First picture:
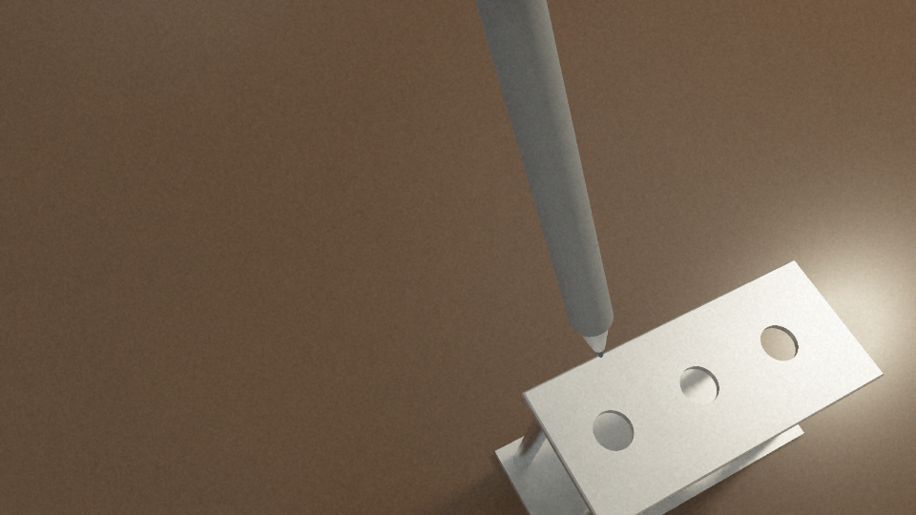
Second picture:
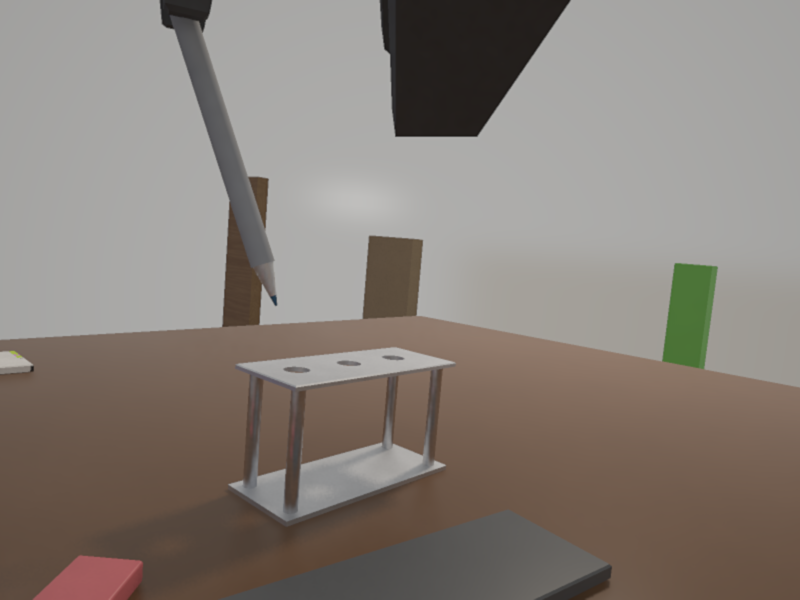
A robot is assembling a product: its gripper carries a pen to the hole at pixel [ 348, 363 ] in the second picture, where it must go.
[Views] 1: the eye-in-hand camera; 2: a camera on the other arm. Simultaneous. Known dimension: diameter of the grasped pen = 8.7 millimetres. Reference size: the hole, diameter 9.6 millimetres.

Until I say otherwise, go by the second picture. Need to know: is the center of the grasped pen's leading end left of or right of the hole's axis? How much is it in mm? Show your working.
Leading end at (276, 305), hole at (348, 363)
Gap along the axis ≈ 21.4 mm
Pushed straight in, it lands at (272, 363)
Its miss has a component of 76.0 px left
Scale that way ≈ 2.69 px/mm
Offset = 76.0 / 2.69 = 28.3 mm
So: Left, 28.3 mm
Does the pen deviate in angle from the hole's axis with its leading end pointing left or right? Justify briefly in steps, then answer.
Leading end at (276, 305)
50 mm back along its center line: (233, 171)
If it were straight, that would be at (285, 166)
The difference has a component of 52.4 px left
At about 2.9 px/mm, that's 52.4 / 2.9 = 18.1 mm
Its upper end leans asin(18.1 / 50) = 21° that way, so its leading end points right
So: Right
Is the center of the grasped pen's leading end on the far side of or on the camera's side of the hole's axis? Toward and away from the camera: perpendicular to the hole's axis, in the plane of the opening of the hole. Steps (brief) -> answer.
The second picture: leading end at (276, 305), hole at (348, 363)
The first picture: leading end at (600, 356), hole at (699, 385)
Let g be the gap along the axis, d the offset away from the second picture's camera, and s the offset to the right in the second picture
s ≈ -28.3 mm
In the second picture it looks 18.8 mm out along the axis: 0.98 g + 0.21 d + 0.01 s = 18.8
In the first picture it looks -9.2 mm out along the axis: 0.5 g + 0.72 d + 0.49 s = -9.2
Solving: g = 21.2 mm, d = -8.3 mm
So: Camera's side
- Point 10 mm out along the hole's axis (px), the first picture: (714, 368)
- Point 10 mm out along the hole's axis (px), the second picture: (350, 337)
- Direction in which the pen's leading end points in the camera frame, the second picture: [0.28, 0.95, 0.10]
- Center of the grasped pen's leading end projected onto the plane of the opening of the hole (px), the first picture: (578, 392)
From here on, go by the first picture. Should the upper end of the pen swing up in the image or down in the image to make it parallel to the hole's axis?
Down
